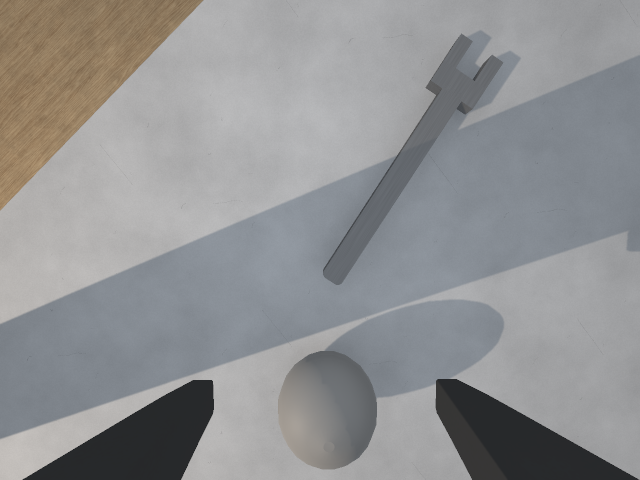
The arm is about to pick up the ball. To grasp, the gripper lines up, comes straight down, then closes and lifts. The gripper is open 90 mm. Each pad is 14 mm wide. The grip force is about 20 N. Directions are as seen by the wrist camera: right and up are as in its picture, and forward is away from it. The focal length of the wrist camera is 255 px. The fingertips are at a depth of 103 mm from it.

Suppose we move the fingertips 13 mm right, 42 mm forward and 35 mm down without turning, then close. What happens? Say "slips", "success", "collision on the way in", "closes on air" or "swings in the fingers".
success

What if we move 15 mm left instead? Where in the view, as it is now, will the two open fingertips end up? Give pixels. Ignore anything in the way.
(175, 395) and (398, 394)

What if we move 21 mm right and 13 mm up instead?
(264, 362) and (487, 361)

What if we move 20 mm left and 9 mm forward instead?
(175, 383) and (380, 382)

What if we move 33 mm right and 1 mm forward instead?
(294, 393) and (514, 392)

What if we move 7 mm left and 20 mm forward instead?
(216, 370) and (403, 369)

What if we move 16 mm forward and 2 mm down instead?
(227, 378) and (420, 377)
